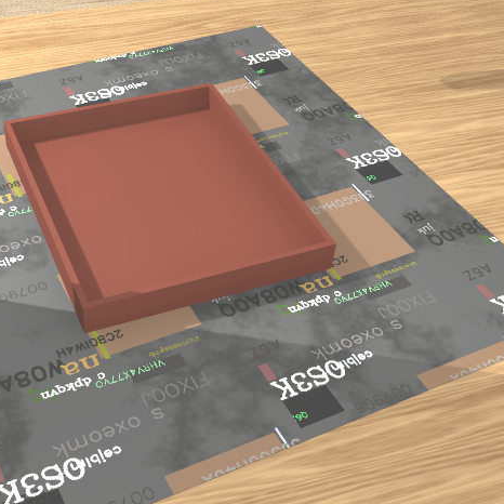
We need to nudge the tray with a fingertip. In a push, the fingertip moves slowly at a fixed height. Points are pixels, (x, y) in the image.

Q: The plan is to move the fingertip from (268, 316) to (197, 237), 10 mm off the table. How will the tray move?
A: It slides along with almost no turn.
